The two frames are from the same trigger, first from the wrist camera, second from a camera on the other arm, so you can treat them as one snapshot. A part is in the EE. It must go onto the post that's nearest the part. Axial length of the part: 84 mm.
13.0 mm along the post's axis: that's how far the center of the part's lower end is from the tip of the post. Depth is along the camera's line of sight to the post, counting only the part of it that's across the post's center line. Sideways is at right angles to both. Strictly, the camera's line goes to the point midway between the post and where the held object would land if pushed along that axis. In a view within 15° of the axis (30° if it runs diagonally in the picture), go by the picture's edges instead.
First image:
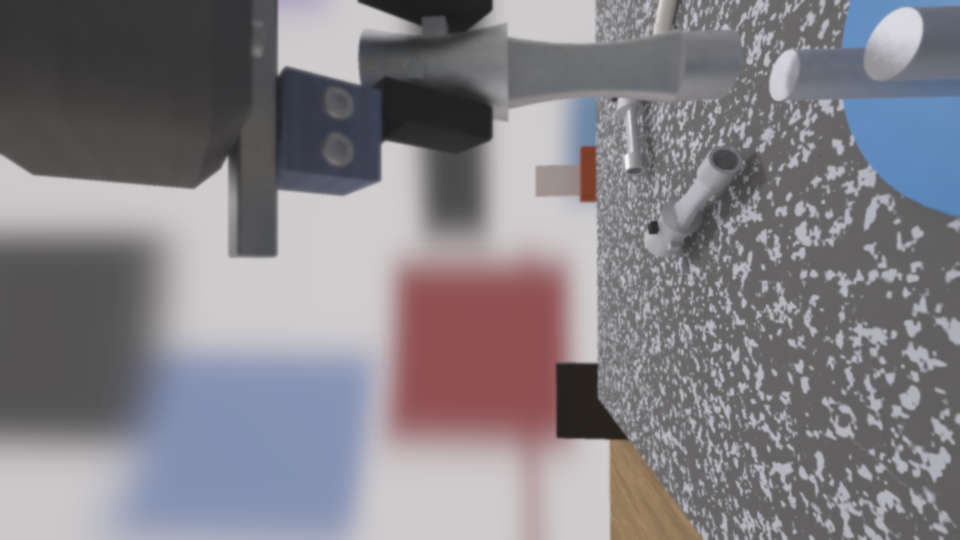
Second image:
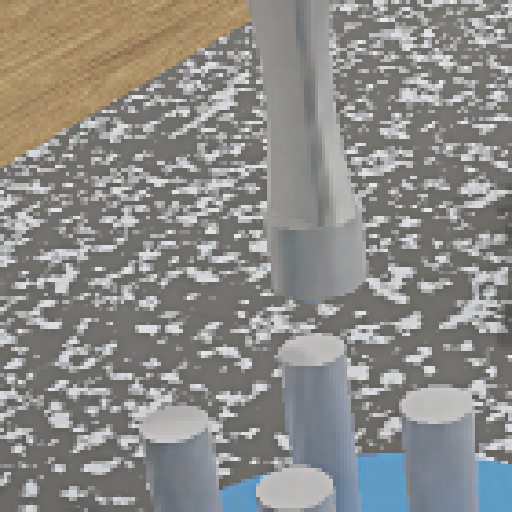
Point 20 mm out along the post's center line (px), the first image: (695, 78)
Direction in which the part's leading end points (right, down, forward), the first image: [1.00, -0.01, -0.06]
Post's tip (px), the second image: (311, 349)
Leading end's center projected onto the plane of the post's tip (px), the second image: (327, 352)
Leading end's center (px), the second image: (320, 279)
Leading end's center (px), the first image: (725, 65)
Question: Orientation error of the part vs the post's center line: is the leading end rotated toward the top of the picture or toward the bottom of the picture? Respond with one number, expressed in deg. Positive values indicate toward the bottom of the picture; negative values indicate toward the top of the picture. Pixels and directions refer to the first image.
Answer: -0.7
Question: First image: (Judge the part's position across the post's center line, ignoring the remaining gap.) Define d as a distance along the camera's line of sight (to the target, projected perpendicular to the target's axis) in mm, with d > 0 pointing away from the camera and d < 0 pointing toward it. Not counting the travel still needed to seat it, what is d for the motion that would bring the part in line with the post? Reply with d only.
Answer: -1.3
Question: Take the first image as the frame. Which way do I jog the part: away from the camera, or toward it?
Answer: toward
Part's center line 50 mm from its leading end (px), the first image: (512, 74)
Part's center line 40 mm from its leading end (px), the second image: (291, 28)
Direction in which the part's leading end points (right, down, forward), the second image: [0.15, 0.85, 0.51]
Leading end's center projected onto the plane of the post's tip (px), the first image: (783, 63)
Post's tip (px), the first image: (783, 75)
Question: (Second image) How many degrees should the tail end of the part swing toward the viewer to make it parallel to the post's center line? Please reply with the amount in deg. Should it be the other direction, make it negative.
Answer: 0.5
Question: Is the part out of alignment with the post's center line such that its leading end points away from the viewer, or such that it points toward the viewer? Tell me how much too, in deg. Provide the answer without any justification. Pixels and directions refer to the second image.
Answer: Toward, 0.5°
